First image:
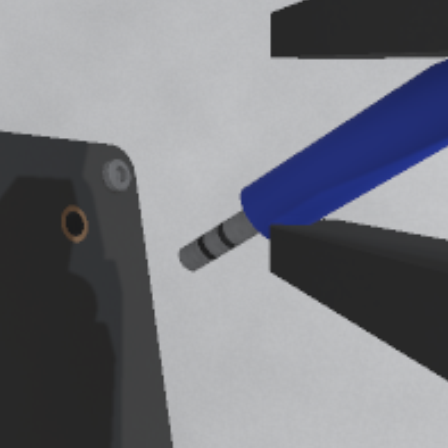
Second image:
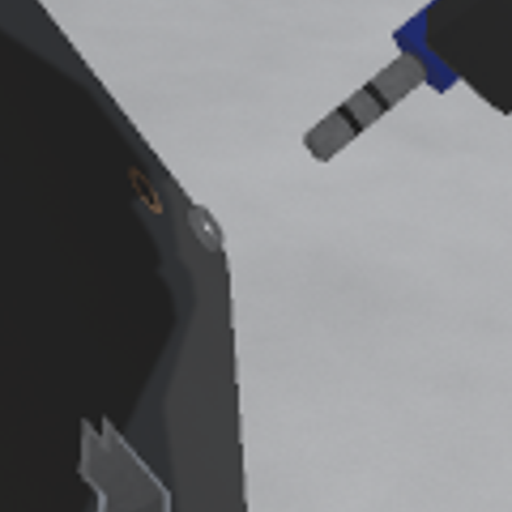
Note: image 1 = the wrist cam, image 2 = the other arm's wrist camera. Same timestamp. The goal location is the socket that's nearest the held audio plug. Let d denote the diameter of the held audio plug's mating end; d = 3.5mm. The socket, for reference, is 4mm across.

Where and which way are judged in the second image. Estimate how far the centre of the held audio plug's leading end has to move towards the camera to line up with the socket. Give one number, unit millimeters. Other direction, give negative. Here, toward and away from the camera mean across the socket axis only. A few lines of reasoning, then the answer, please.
The second image: leading end at [311, 151], socket at [145, 191]
The first image: leading end at [185, 261], socket at [74, 223]
Let g be the gap along the axis, d the offset away from the second image's camera, and s the offset downward in the second image
s ≈ 5.7 mm
In the second image it looks 15.8 mm out along the axis: 0.97 g + 0.24 d = 15.8
In the first image it looks 8.1 mm across the axis (down is positive): -0.87 d + 0.5 s = 8.1
Solving: g = 17.8 mm, d = -6.0 mm
So: -6.0
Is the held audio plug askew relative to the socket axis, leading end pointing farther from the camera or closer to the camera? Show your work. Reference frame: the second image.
If it were straight, the held audio plug would be seen about 81° from end-on
It's seen about 99° from end-on
Its tail end leans 99 - 81 = 18° farther from the camera, so its leading end points closer to the camera
So: closer
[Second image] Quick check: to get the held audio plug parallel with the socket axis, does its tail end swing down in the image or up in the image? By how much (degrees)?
down, 6 degrees
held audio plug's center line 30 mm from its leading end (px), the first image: [369, 148]
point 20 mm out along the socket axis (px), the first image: [174, 202]
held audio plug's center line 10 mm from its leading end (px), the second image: [388, 87]
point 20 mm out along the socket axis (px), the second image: [305, 86]
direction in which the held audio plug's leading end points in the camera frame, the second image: [-0.78, 0.62, -0.12]
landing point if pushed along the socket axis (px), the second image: [163, 246]
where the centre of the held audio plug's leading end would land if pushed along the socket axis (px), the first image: [94, 273]
